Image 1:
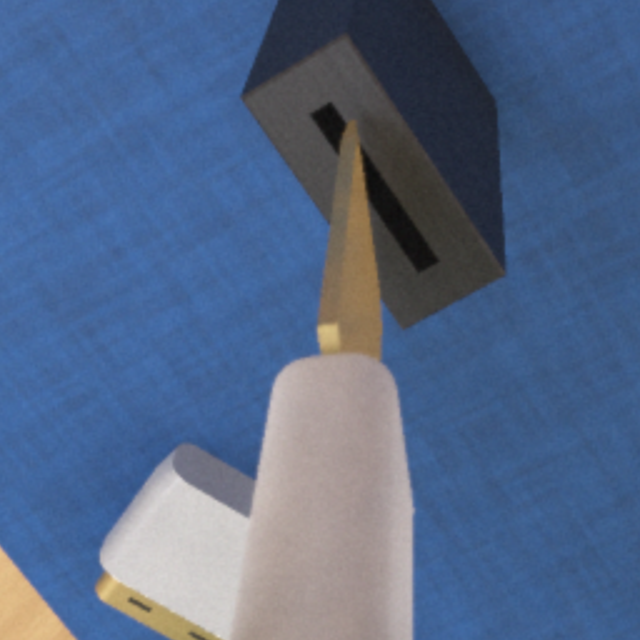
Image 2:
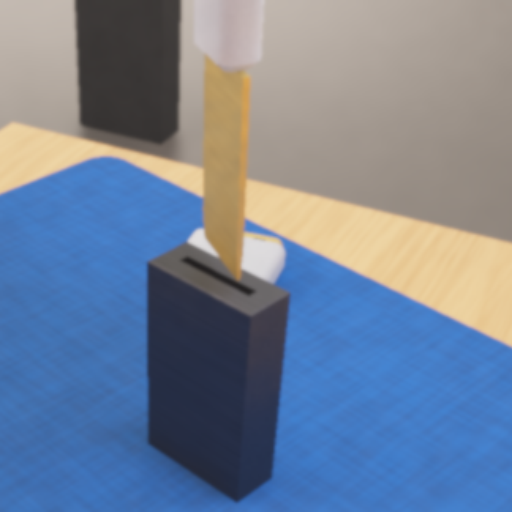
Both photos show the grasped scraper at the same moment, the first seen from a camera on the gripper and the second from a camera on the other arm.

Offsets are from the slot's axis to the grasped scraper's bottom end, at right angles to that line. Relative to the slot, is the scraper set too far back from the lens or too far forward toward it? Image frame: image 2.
Too far back from the lens, 1 mm.
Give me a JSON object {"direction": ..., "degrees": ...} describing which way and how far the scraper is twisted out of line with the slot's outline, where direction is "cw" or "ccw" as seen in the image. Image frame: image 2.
{"direction": "cw", "degrees": 25.3}
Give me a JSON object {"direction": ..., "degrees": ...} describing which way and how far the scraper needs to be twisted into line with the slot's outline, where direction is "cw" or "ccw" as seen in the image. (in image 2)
{"direction": "ccw", "degrees": 25.3}
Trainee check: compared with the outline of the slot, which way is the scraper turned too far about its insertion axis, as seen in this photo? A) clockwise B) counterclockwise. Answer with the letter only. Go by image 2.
A
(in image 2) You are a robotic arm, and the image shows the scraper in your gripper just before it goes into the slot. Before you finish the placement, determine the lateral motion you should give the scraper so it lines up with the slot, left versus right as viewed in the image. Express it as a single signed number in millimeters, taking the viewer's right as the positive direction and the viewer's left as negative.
-1 mm
